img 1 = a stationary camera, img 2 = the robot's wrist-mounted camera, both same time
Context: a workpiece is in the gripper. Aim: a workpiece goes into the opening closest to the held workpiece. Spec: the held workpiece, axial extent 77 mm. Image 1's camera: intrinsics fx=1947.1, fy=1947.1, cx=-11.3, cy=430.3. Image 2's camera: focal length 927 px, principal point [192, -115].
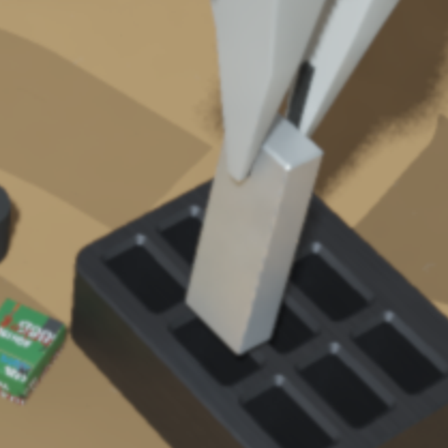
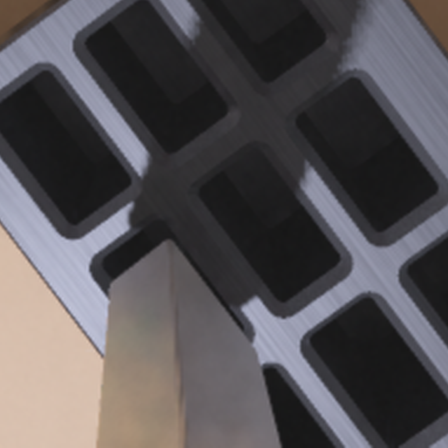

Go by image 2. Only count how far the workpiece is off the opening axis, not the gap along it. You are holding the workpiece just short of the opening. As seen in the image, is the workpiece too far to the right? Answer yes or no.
Yes

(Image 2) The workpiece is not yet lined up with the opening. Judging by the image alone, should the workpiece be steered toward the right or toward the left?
Toward the left

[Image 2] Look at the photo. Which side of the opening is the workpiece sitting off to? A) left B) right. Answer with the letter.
B

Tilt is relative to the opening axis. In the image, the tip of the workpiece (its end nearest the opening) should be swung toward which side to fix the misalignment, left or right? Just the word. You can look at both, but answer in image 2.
right

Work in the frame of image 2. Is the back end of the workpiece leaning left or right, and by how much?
Right, 4°

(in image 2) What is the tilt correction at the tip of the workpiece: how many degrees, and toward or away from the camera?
4° toward the camera

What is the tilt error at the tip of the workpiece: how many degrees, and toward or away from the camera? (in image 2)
4° away from the camera

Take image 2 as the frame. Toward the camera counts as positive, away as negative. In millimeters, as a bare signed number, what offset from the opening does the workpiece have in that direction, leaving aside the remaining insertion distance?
1.9

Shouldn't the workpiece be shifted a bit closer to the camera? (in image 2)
No
